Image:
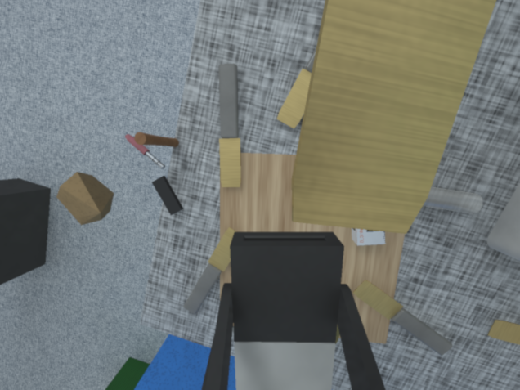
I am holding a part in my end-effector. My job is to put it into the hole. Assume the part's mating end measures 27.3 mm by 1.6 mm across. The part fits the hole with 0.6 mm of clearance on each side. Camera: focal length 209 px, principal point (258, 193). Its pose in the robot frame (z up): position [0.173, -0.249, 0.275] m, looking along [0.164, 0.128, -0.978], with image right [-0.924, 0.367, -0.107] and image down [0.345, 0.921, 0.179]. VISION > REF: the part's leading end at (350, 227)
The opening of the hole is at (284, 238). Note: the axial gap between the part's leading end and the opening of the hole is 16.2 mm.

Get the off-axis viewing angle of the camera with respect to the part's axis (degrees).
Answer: 73.2 deg
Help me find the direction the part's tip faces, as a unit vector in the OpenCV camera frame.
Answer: [-0.15, 0.96, 0.23]
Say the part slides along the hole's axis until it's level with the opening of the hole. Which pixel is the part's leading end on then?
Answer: (344, 297)
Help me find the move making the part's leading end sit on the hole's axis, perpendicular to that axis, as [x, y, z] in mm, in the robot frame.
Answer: [11.0, -5.8, -28.5]
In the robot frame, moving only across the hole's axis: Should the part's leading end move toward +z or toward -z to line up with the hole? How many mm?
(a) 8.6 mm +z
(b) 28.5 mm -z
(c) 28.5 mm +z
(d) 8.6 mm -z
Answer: b
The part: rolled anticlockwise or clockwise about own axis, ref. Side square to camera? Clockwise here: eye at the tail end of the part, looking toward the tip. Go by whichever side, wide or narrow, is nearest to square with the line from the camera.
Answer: Anticlockwise
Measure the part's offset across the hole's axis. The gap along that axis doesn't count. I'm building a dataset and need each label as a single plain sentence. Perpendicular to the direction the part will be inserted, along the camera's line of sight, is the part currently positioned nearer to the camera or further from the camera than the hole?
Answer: It is positioned nearer to the camera.
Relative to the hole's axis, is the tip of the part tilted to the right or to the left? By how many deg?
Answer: Left, 8.9 deg
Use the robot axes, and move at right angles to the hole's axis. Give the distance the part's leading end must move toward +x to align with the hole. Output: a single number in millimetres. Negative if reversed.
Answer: 11.0
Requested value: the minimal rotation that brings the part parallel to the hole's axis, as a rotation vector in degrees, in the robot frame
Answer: [0, 1, 9]
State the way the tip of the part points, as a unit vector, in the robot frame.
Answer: [0.51, 0.86, -0.04]
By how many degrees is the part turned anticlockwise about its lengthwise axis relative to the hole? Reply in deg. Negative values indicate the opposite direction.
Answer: 7.3
